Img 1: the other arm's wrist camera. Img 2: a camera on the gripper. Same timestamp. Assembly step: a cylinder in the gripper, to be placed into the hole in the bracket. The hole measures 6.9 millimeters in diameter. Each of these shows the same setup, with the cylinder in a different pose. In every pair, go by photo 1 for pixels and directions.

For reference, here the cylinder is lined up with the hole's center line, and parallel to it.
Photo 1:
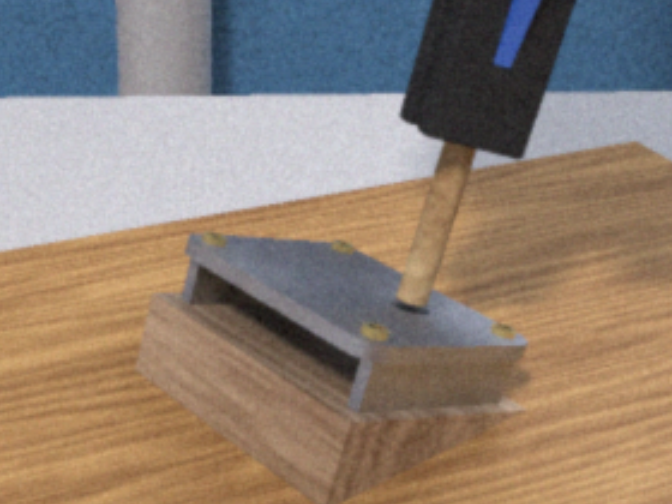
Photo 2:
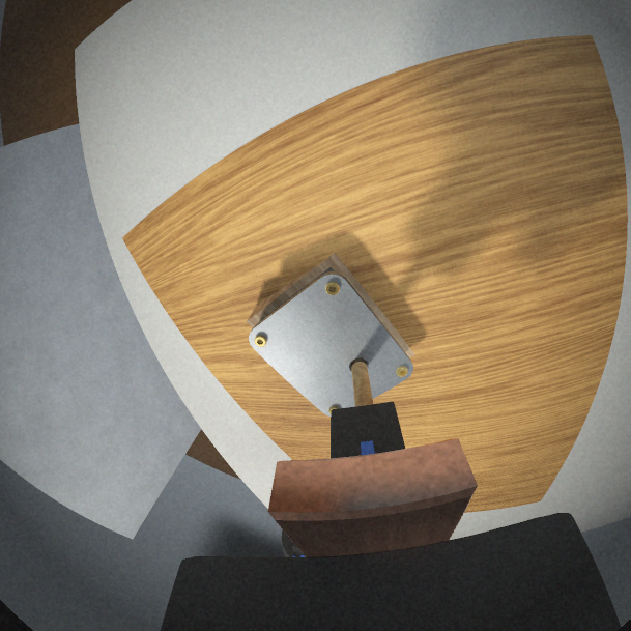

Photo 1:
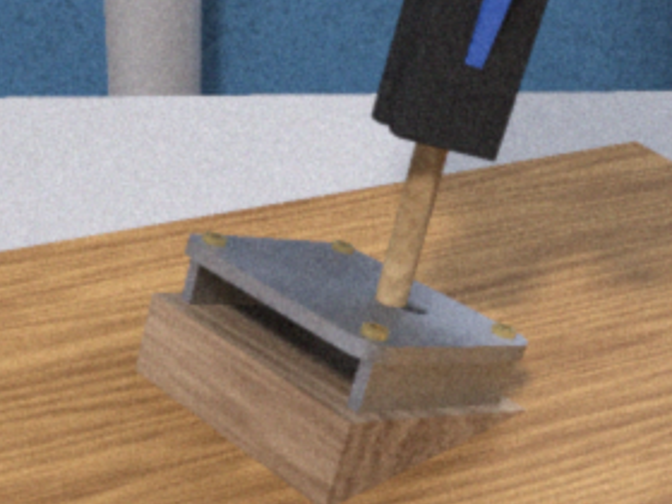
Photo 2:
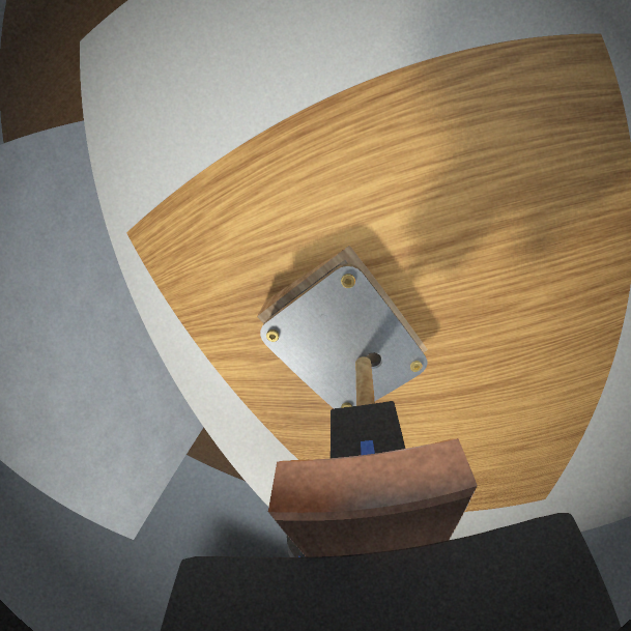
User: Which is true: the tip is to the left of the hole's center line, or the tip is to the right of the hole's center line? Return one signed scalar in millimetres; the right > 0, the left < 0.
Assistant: -4
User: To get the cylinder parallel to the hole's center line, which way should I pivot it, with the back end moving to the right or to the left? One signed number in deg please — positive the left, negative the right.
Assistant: -2.0
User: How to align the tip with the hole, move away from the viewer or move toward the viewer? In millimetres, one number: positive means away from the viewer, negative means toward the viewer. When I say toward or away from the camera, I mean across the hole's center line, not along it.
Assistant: +1
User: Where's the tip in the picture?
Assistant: (390, 300)
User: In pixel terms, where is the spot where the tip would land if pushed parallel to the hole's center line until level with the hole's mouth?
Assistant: (390, 302)
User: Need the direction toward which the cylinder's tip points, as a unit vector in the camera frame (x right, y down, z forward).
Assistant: [-0.21, 0.86, 0.46]

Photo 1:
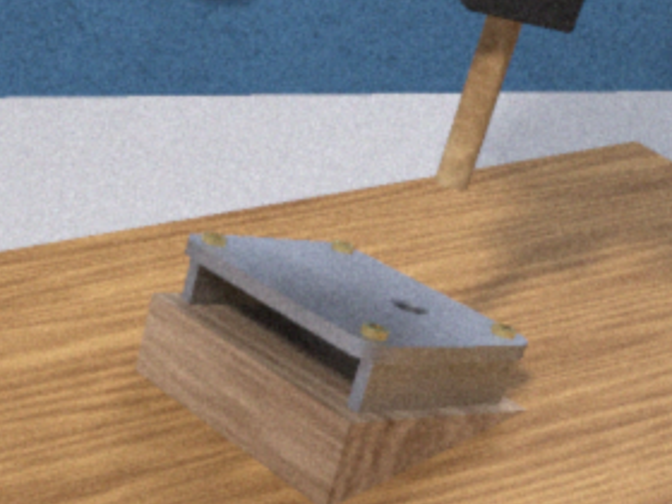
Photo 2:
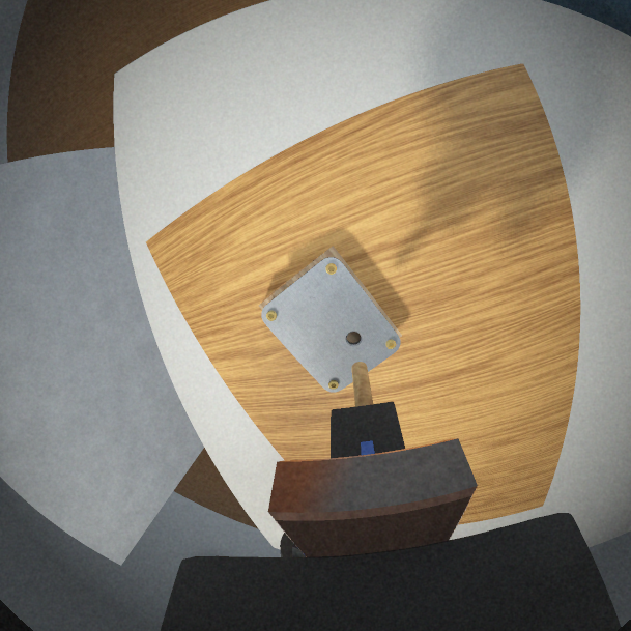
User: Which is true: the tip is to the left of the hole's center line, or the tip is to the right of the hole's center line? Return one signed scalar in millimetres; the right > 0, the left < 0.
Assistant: 0
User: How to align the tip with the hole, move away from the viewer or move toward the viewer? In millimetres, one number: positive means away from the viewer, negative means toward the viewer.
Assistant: +3
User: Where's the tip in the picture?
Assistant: (451, 183)
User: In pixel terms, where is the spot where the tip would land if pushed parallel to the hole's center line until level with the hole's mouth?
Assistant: (411, 310)
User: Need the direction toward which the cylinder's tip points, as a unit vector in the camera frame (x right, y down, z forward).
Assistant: [-0.23, 0.81, 0.54]

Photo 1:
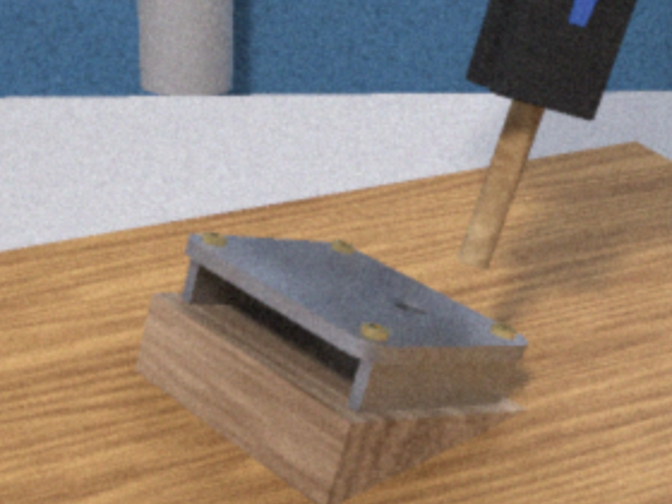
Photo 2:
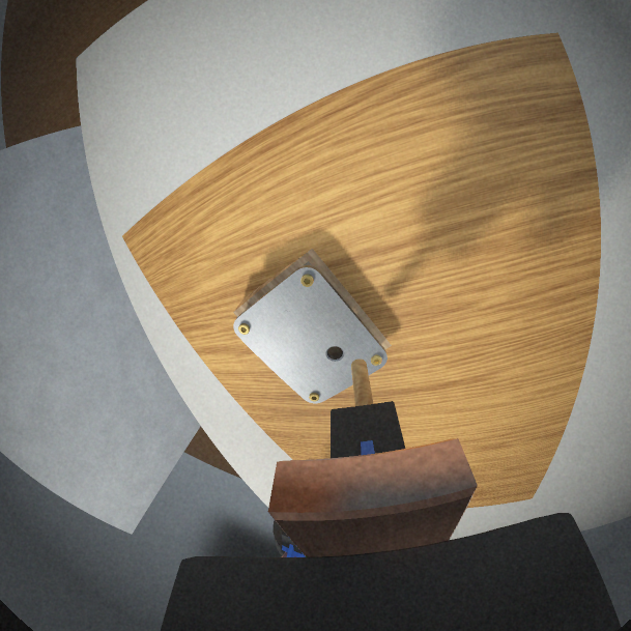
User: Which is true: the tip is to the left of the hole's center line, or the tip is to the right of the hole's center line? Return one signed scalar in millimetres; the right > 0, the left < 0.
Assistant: +9
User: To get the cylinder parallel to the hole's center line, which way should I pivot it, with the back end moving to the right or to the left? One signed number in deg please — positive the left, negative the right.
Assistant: +1.2
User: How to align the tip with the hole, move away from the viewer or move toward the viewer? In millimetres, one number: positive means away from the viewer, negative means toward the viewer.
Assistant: -4
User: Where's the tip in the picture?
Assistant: (472, 262)
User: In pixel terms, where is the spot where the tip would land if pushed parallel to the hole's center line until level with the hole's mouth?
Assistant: (454, 315)
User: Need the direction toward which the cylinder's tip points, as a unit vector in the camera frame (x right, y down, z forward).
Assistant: [-0.27, 0.86, 0.43]
